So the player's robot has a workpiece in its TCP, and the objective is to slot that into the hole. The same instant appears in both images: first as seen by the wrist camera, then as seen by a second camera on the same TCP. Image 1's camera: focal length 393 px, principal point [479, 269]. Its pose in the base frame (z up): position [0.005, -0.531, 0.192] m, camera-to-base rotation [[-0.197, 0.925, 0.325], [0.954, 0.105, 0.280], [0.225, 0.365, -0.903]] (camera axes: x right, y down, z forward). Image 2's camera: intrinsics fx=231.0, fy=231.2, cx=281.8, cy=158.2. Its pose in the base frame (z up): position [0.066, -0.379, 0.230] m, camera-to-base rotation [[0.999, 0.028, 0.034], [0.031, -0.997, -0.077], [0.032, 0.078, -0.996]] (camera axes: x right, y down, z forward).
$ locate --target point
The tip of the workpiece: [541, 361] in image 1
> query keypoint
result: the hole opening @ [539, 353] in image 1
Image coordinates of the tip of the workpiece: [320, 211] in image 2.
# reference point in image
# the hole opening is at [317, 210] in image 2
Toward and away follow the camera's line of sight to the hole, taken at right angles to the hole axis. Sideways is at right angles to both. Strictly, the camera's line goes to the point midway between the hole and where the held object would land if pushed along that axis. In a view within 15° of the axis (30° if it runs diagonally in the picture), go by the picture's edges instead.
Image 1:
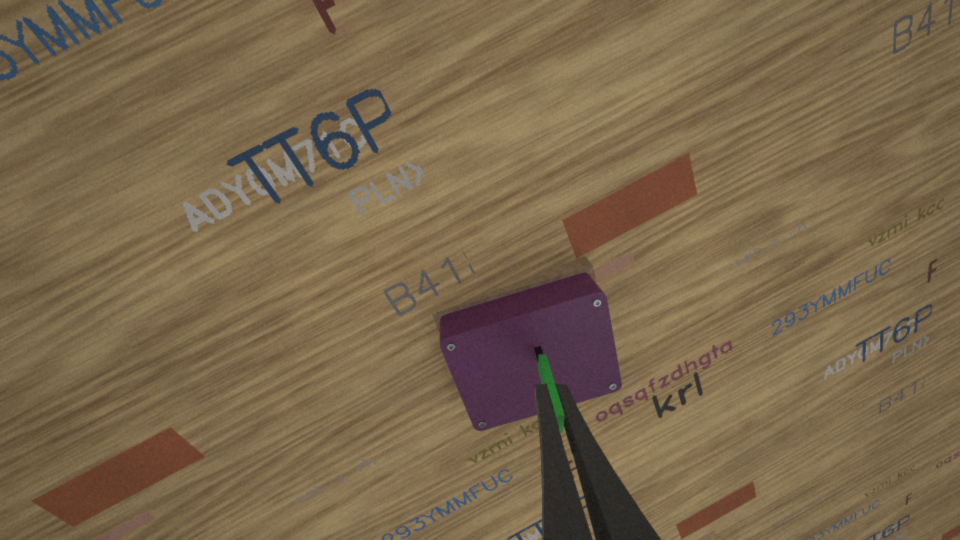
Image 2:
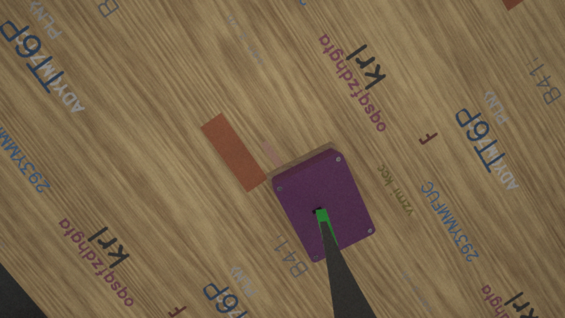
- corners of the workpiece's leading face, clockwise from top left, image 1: [538, 354], [545, 354], [544, 369], [537, 369]
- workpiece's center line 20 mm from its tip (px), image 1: [548, 384]
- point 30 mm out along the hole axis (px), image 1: [554, 393]
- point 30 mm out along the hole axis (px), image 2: [326, 227]
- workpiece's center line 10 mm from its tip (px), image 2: [322, 217]
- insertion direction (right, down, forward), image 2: [-0.10, -0.20, 0.97]
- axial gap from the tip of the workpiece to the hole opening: 3.8 mm
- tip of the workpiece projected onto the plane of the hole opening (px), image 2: [319, 209]
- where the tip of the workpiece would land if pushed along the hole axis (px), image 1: [540, 357]

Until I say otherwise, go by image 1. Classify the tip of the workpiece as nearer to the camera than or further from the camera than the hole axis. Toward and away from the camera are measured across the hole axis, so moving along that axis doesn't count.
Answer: further

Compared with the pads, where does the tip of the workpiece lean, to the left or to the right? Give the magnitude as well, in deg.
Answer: 0°

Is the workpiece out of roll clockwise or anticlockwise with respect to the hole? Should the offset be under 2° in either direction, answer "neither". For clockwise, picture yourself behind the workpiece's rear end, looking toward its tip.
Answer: clockwise

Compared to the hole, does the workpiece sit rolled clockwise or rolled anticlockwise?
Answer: clockwise

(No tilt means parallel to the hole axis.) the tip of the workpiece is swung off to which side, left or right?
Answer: right

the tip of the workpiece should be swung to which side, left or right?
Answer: left

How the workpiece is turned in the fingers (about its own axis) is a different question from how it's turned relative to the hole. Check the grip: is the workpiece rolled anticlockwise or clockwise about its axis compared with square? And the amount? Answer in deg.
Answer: 0°

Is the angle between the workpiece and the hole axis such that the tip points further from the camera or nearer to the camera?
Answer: further

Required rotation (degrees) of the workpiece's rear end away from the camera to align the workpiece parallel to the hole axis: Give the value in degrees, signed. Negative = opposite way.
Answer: 8
